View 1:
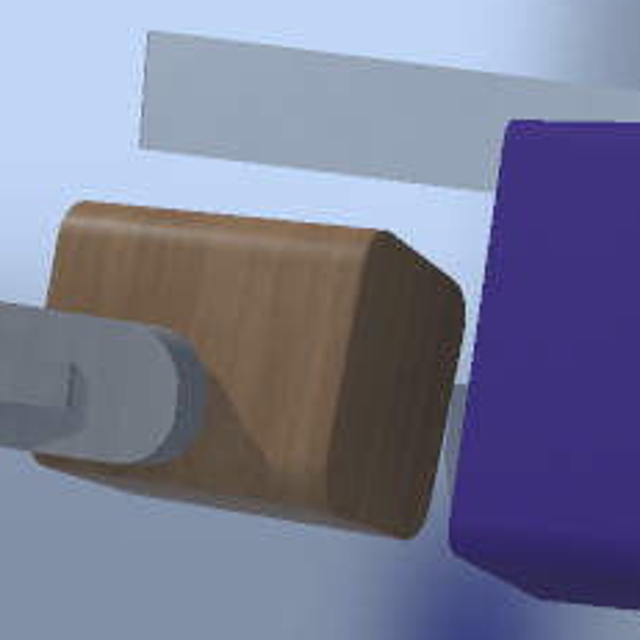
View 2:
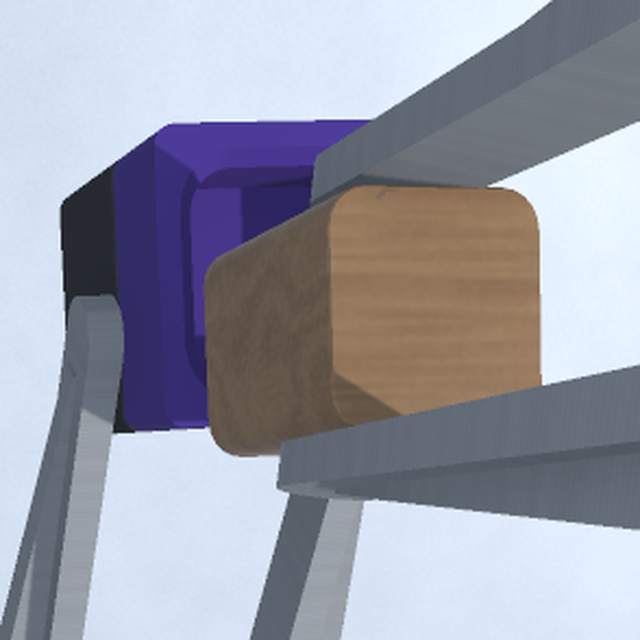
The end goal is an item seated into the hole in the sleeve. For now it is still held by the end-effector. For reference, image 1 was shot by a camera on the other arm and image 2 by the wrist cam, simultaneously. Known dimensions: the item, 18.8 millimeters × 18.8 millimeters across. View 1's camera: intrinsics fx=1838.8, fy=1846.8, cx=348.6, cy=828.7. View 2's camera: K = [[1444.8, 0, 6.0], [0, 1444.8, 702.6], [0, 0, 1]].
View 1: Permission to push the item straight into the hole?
No. Swing the item's tail end 3 deg down in the image and 5 deg towards the camera, pivoting on its leading end. Move the item 0.14 cm up in the image and 0.86 cm away from the camera. Then guide it straight in.

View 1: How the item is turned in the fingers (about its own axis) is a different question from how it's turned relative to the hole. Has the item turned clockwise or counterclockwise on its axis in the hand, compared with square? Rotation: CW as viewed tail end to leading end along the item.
counterclockwise

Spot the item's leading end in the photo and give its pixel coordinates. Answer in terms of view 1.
(399, 394)

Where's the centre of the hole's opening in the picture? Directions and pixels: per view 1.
(528, 382)

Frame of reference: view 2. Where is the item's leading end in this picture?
(297, 354)

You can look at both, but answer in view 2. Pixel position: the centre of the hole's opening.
(298, 273)

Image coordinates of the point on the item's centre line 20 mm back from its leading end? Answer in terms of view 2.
(412, 317)

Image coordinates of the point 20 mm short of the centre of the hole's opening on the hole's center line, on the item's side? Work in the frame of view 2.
(392, 242)

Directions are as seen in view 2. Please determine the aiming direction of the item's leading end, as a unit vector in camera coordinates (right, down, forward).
[-0.27, -0.08, 0.96]

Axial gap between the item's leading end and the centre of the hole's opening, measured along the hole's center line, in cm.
0.68 cm

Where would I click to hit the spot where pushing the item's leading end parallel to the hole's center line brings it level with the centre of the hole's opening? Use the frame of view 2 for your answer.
(270, 359)

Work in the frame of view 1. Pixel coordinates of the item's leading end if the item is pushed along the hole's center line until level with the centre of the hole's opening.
(493, 401)

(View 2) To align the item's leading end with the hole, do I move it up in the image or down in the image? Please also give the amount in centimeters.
up, 0.74 cm
